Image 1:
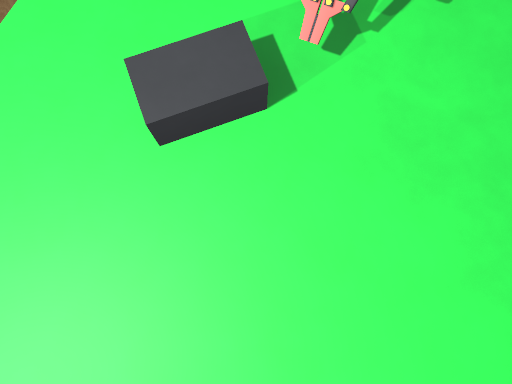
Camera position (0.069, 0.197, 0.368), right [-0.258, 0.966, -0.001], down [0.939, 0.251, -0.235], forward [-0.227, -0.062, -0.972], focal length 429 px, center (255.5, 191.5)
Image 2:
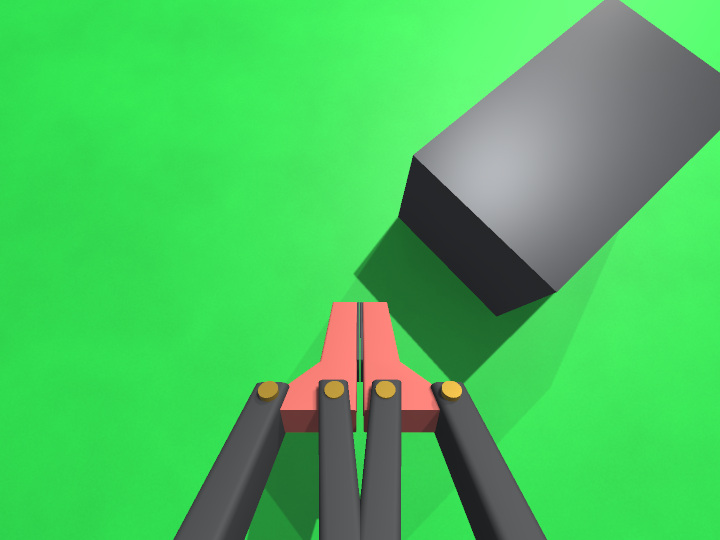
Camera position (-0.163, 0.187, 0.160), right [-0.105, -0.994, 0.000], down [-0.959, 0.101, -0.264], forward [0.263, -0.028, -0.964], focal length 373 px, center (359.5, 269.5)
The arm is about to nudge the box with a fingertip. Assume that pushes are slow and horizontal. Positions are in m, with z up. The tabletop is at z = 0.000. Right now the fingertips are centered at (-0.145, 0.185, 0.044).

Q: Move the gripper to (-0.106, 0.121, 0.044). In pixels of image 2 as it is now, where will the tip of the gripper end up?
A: (534, 179)

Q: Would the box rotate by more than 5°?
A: No.

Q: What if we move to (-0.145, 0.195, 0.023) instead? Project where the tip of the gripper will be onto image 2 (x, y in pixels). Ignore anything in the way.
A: (332, 324)
